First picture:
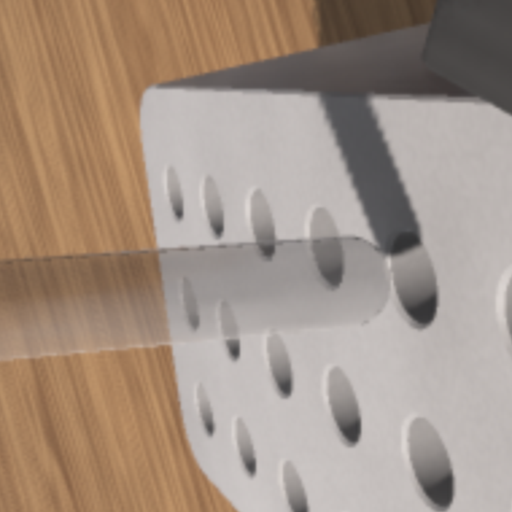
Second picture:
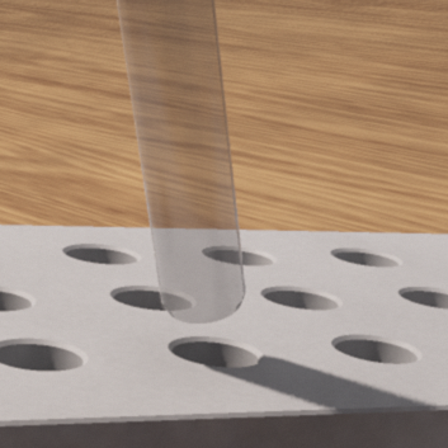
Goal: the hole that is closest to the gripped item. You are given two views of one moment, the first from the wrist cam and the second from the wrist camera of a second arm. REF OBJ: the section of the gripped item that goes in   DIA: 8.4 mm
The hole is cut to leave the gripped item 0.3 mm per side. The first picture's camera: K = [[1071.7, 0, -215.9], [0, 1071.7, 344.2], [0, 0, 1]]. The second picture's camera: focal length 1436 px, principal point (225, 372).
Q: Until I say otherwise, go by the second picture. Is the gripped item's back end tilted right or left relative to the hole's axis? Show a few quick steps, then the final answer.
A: Tip at (204, 302)
20 mm back along its center line: (180, 116)
If it were straight, that would be at (228, 98)
The difference has a component of 43.9 px left
At about 10.88 px/mm, that's 43.9 / 10.88 = 4.0 mm
Its back end leans asin(4.0 / 20) = 12° that way, so its tip points right
Answer: Left
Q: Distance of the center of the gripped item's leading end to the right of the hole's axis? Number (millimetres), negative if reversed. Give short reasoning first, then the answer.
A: Tip at (204, 302), hole at (215, 351)
Gap along the axis ≈ 5.6 mm
Pushed straight in, it lands at (198, 356)
Its miss has a component of 17.0 px left
Scale that way ≈ 9.98 px/mm
Offset = 17.0 / 9.98 = 1.7 mm
Answer: -1.7
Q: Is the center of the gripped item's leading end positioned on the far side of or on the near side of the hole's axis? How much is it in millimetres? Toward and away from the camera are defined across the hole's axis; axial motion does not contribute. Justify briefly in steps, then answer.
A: The second picture: tip at (204, 302), hole at (215, 351)
The first picture: tip at (358, 280), hole at (409, 278)
Let g be the gap along the axis, d the offset away from the second picture's camera, and s the offset to the right in the second picture
s ≈ -1.7 mm
In the second picture it looks 4.6 mm out along the axis: 0.95 g + 0.3 d = 4.6
In the first picture it looks -0.7 mm across the axis (down is positive): 0.76 d - 0.65 s = -0.7
Solving: g = 5.6 mm, d = -2.4 mm
Answer: 2.4 mm to the near side
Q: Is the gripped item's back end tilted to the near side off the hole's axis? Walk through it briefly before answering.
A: If it were straight, the gripped item would be seen about 74° from end-on
It's seen about 57° from end-on
Its back end leans 74 - 57 = 17° to the near side, so its tip points to the far side
Answer: Yes
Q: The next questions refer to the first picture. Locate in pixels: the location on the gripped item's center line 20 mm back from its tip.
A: (165, 296)
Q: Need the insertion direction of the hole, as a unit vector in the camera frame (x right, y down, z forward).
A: [0.97, -0.20, -0.11]
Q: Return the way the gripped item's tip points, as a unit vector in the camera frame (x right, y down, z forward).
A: [0.97, -0.08, 0.24]
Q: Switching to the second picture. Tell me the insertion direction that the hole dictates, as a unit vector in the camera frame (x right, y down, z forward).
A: [-0.12, 0.94, 0.32]
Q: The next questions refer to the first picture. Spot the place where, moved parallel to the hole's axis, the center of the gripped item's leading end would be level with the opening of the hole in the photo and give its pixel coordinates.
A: (422, 268)
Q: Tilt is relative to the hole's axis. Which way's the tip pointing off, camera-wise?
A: Away from the camera.
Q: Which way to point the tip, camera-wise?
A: Toward the camera.
